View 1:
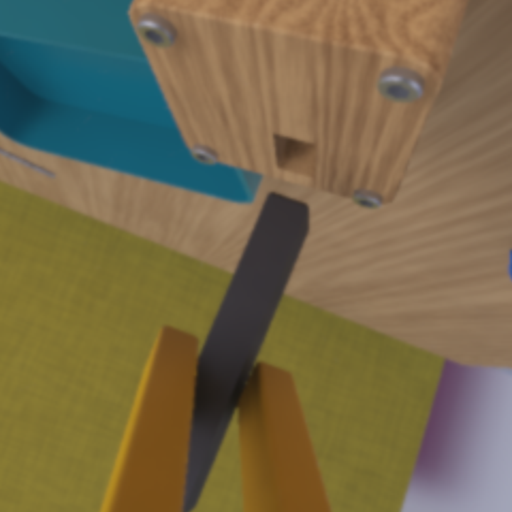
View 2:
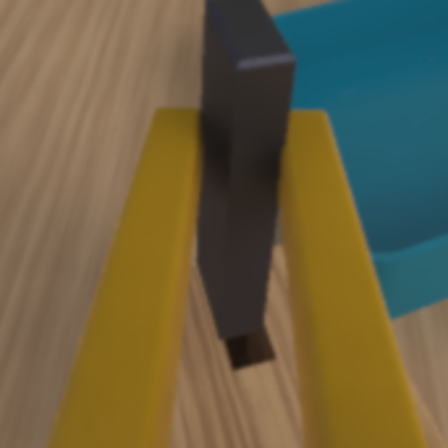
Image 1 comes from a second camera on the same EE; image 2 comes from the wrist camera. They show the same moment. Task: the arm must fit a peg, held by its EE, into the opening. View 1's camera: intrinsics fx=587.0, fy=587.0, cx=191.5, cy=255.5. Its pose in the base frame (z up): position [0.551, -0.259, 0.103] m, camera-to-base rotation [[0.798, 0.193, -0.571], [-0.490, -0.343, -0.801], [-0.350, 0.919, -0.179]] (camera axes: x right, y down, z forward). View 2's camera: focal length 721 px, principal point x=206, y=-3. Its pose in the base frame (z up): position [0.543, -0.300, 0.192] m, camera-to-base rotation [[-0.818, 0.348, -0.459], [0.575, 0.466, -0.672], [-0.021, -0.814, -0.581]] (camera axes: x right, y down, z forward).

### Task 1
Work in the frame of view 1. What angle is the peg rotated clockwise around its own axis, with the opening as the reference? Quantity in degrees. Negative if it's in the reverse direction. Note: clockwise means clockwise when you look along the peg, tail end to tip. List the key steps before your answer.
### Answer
Across its tip, its midline runs from x=275, y=204 to x=306, y=215
Matched to the opening, that would run from x=275, y=204 to x=306, y=215
So it's rolled about 0°
Answer: 0
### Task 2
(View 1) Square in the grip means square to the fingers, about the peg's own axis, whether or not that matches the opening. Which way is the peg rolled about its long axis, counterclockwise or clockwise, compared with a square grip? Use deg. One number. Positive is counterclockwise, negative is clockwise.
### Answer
17
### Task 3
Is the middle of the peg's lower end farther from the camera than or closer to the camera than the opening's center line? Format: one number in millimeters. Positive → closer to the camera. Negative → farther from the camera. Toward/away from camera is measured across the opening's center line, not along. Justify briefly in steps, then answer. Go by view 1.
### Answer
View 1: tip at x=291, y=210, opening at x=295, y=157
View 2: tip at x=227, y=296, opening at x=241, y=323
Let g be the gap along the axis, d the offset away from view 1's camera, and s the offset to the right in view 1
s ≈ 2.9 mm
In view 1 it looks 10.5 mm out along the axis: 0.92 g + 0.38 d = 10.5
In view 2 it looks 4.5 mm out along the axis: 0.5 g + 0.85 d - 0.14 s = 4.5
Solving: g = 11.9 mm, d = -1.2 mm
Answer: 1.2
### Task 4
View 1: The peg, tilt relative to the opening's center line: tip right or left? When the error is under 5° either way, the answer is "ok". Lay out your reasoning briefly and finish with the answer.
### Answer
Tip at x=291, y=210
50 mm back along its center line: x=195, y=438
If it were straight, that would be at x=208, y=444
The difference has a component of 13.9 px left
At about 5.19 px/mm, that's 13.9 / 5.19 = 2.7 mm
Its tail end leans asin(2.7 / 50) = 3° that way, so its tip points right
Answer: ok
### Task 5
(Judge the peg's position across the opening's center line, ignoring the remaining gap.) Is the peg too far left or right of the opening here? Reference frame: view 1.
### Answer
right
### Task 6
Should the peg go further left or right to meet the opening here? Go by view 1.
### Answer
left
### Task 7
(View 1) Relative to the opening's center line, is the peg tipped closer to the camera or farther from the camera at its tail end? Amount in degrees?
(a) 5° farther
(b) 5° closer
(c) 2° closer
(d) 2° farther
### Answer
d
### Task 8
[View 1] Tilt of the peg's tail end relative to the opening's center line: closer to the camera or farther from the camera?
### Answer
farther
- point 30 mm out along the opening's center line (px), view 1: x=248, y=287
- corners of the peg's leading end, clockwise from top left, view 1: x=273, y=191, x=306, y=203, x=306, y=226, x=277, y=215
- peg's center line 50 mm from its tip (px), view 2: x=242, y=98
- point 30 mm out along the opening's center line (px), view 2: x=242, y=230
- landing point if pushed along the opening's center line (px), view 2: x=228, y=330
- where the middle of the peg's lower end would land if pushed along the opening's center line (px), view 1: x=308, y=159
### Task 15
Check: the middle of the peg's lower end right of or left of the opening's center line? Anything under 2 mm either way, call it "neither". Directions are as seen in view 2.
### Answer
left
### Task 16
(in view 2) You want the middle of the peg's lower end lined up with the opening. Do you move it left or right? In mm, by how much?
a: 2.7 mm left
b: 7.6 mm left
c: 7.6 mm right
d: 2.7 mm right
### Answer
d
